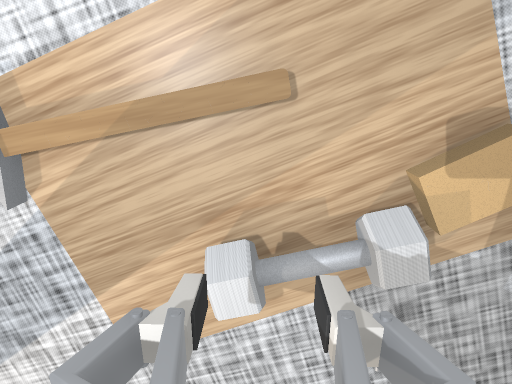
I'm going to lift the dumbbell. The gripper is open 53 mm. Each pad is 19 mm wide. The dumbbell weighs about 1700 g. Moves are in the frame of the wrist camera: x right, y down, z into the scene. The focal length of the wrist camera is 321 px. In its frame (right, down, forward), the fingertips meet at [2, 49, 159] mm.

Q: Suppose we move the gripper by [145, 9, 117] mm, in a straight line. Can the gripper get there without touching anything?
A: No.

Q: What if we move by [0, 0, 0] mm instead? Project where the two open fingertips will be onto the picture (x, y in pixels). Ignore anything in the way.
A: [207, 289] and [314, 291]

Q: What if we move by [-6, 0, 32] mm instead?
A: [204, 274] and [294, 275]
